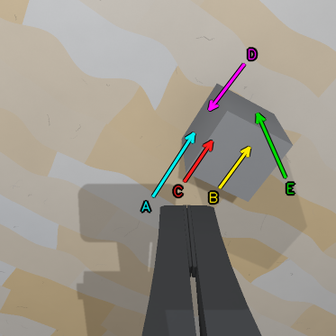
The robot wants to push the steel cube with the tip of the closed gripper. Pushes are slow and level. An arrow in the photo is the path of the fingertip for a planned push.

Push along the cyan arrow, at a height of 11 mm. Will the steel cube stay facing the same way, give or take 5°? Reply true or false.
false
